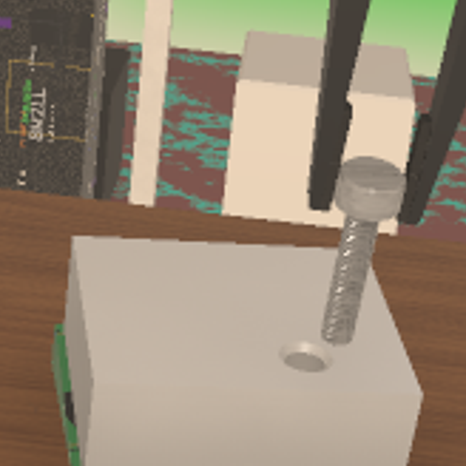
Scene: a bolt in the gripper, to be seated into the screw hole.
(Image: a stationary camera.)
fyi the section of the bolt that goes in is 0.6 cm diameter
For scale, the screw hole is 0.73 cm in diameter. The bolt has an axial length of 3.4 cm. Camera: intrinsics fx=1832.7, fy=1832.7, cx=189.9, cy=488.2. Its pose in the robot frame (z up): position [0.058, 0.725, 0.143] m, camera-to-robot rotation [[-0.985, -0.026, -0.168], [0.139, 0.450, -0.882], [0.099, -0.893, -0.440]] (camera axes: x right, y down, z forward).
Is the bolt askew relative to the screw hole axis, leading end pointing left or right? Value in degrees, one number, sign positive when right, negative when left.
-1
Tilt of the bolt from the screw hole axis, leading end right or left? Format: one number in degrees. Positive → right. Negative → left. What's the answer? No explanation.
-1
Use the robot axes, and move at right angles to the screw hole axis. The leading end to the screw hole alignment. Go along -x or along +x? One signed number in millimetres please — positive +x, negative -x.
+4.7
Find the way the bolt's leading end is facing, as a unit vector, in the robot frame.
[-0.01, -0.27, -0.96]
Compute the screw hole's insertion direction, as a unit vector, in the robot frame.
[0.00, -0.16, -0.99]
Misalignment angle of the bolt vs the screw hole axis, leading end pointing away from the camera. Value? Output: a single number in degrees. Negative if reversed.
+6
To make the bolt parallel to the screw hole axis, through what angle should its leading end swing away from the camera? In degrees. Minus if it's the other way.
-6
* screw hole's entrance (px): (305, 357)
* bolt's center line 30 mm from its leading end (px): (368, 192)
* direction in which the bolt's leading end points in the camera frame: [-0.13, 0.74, 0.66]
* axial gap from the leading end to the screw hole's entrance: 4.9 mm
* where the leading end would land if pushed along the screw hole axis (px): (331, 359)
